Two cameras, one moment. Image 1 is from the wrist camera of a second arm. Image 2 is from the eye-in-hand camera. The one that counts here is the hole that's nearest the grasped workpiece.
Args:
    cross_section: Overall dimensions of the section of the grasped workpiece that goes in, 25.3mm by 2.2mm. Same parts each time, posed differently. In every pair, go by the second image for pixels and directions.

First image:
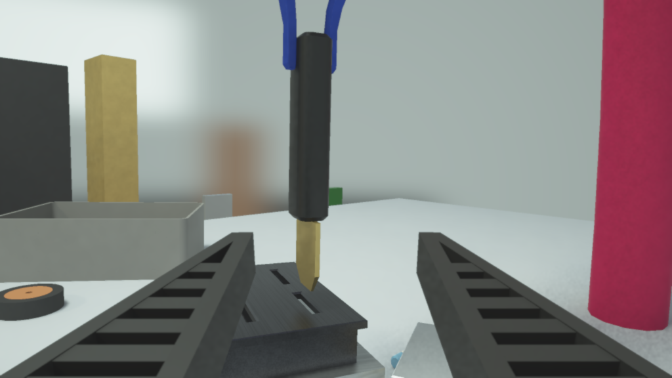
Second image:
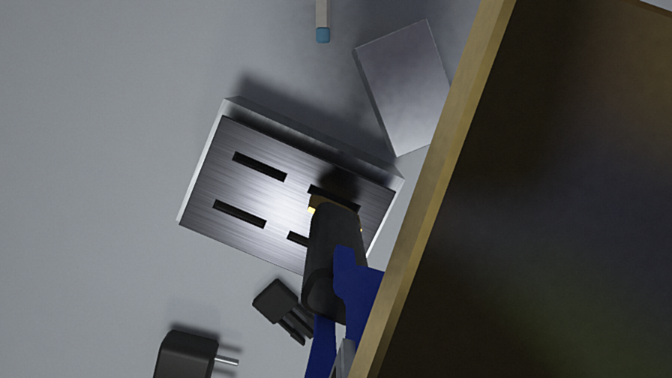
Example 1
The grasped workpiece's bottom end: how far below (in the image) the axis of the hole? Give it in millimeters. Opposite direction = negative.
0.1

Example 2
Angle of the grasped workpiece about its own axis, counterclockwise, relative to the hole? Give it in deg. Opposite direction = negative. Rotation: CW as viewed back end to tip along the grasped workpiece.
0.0

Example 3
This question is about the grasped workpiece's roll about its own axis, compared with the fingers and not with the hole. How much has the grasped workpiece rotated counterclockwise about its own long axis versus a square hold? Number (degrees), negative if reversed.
-7.1
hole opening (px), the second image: (334, 199)
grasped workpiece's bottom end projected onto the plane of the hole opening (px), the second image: (334, 199)

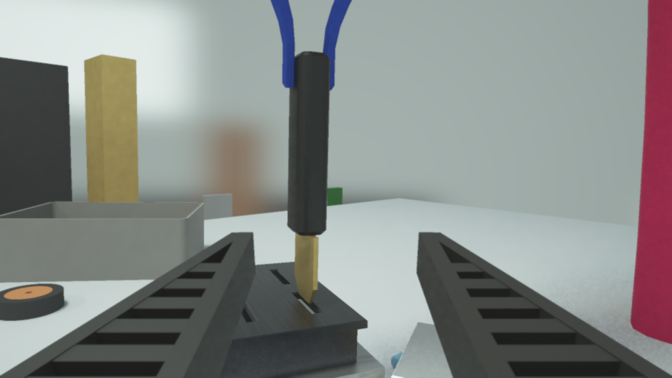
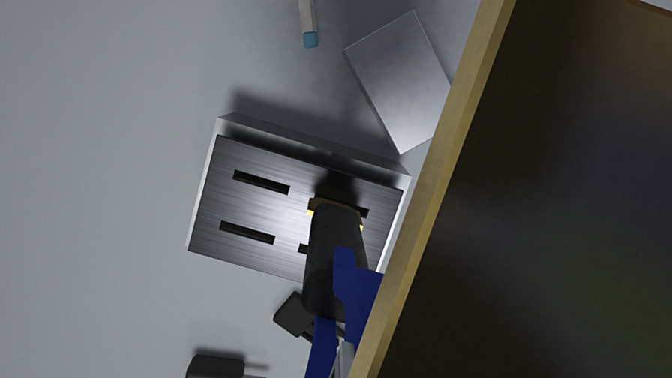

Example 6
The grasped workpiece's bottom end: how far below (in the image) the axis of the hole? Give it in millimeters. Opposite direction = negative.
-1.8

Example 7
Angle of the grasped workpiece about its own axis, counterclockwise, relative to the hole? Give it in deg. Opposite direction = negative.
0.0

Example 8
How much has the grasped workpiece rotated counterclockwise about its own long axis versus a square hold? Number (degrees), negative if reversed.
0.0
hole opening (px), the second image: (341, 206)
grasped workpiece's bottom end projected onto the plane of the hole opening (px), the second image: (334, 202)

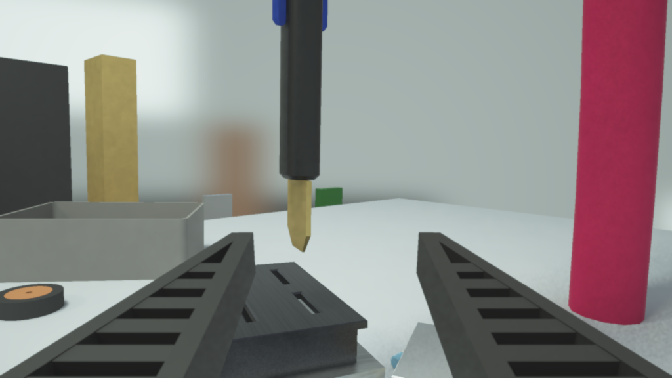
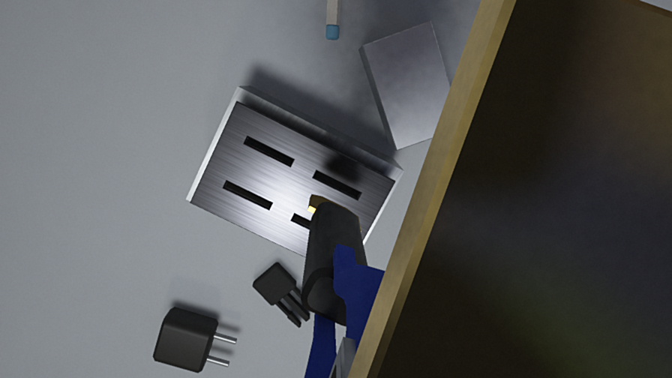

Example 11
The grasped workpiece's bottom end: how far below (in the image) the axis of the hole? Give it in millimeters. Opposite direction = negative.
3.8

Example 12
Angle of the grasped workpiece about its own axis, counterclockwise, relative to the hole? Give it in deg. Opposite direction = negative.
0.2

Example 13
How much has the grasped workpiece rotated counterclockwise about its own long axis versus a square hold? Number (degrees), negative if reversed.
-9.6
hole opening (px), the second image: (337, 185)
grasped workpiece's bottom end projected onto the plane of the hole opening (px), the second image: (333, 192)
